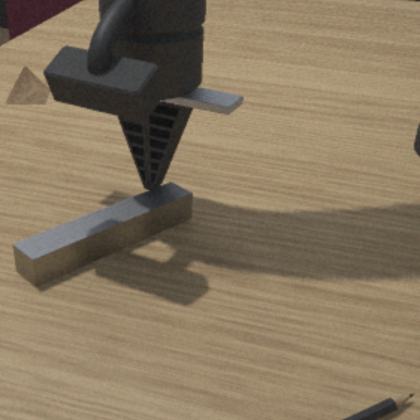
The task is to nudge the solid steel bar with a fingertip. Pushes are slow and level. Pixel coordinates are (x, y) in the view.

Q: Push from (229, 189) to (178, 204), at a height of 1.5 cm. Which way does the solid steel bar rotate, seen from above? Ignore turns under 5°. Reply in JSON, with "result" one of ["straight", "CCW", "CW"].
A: {"result": "straight"}
